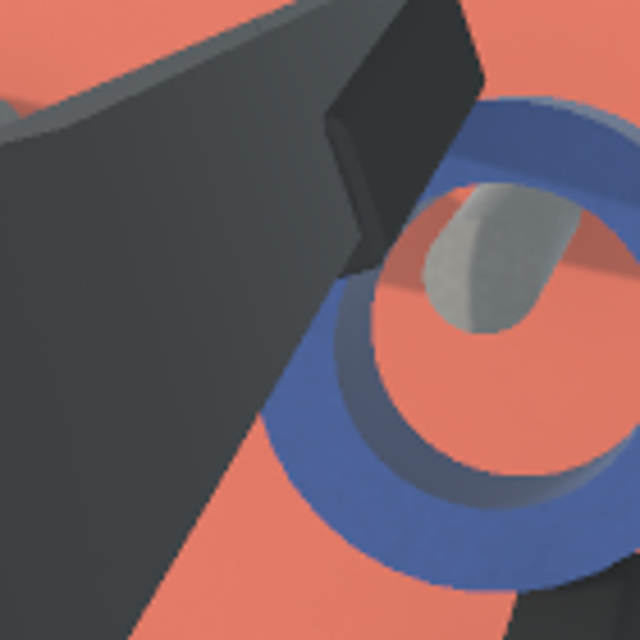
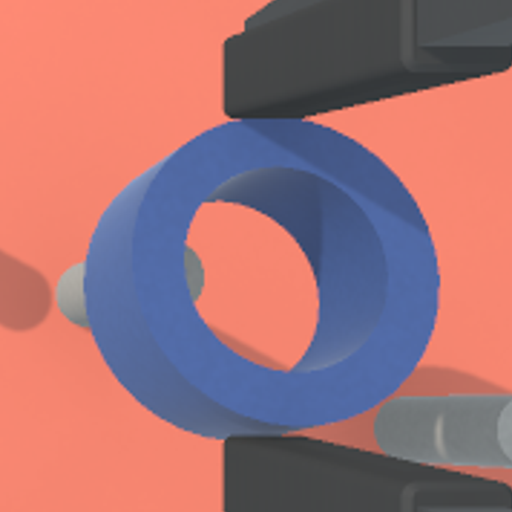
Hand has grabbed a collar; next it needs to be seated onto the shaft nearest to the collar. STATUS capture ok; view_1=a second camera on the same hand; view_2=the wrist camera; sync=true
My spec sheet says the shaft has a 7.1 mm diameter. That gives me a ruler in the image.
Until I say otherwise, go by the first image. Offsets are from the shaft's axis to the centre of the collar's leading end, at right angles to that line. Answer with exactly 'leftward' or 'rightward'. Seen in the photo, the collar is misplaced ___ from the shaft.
rightward

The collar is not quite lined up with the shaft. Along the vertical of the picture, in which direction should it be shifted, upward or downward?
Upward

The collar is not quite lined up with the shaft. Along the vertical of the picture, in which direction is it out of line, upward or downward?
Downward

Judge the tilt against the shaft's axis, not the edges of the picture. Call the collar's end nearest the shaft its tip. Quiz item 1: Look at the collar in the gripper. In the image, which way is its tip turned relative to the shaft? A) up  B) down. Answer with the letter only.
B

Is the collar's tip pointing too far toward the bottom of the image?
Yes
